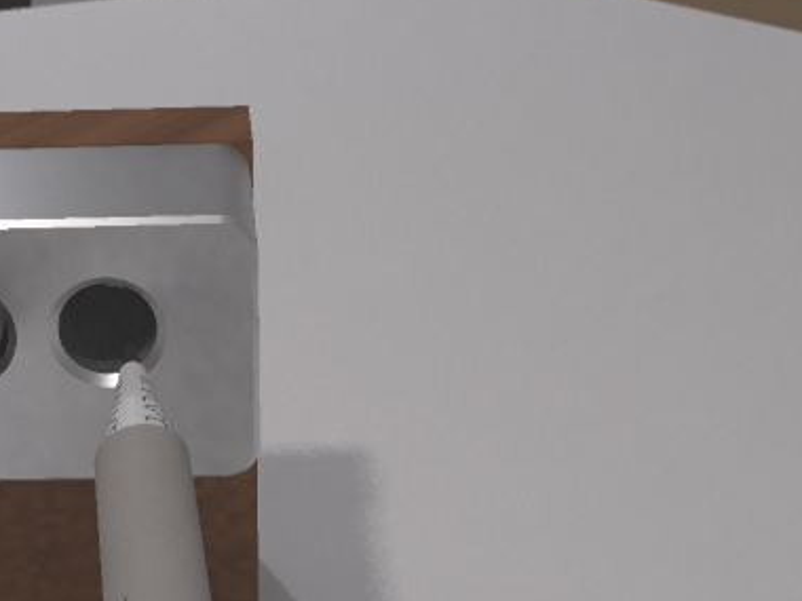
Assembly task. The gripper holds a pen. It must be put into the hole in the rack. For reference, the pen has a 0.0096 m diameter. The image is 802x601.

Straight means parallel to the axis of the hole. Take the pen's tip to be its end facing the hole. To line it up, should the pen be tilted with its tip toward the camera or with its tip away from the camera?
Tilt it 12° with its tip away from the camera.

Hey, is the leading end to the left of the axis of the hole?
No

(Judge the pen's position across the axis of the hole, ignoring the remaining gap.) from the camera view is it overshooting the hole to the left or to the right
to the right

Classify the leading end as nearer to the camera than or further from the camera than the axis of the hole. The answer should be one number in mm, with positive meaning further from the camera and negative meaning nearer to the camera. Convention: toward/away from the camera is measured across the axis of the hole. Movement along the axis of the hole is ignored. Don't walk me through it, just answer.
-1

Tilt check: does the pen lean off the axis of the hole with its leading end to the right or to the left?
Left

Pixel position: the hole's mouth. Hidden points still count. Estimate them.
(107, 332)

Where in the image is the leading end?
(129, 345)

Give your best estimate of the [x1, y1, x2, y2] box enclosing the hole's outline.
[56, 286, 156, 377]

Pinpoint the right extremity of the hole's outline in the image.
(156, 339)

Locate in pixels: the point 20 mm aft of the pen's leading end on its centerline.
(142, 466)

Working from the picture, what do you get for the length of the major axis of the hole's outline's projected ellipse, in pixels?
100

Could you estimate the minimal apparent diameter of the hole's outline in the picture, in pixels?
91

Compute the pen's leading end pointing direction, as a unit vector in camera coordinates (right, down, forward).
[-0.10, -0.56, 0.82]

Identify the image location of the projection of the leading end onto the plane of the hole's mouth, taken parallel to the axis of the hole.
(131, 331)
